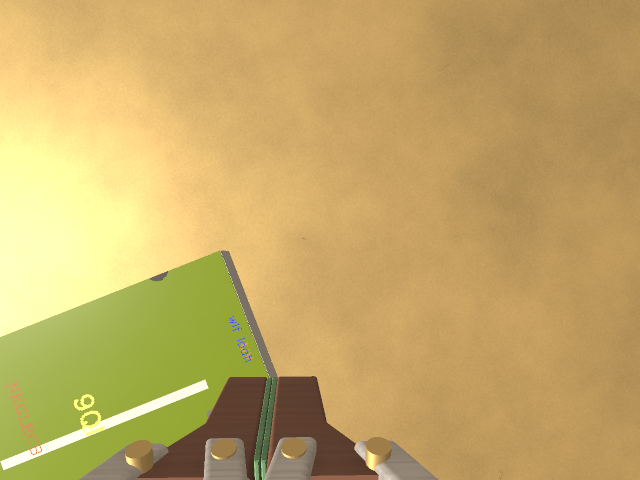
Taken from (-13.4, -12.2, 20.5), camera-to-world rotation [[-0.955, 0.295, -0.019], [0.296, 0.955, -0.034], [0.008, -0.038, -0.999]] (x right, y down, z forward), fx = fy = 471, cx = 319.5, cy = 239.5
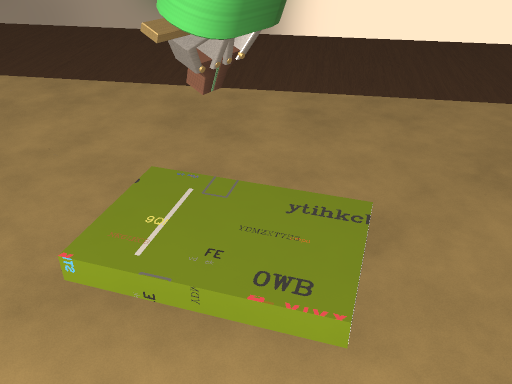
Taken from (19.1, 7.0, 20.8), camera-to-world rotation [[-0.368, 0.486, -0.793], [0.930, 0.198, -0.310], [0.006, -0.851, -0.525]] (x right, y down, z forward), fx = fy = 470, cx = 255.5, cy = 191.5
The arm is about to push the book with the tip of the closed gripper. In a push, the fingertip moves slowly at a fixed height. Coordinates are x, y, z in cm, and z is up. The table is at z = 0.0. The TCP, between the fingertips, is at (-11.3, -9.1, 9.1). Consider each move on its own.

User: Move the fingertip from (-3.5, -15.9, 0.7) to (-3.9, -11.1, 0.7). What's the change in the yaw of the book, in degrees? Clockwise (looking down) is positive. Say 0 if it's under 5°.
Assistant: 0

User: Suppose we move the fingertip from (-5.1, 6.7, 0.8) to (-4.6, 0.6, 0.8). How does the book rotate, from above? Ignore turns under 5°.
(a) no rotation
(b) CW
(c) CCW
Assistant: a

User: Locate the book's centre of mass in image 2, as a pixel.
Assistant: (229, 238)

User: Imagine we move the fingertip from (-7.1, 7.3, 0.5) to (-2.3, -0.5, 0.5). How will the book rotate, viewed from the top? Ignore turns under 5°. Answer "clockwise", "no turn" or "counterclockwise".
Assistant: clockwise

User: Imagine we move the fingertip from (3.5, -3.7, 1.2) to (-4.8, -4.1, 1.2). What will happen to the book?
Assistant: It slides along with almost no turn.
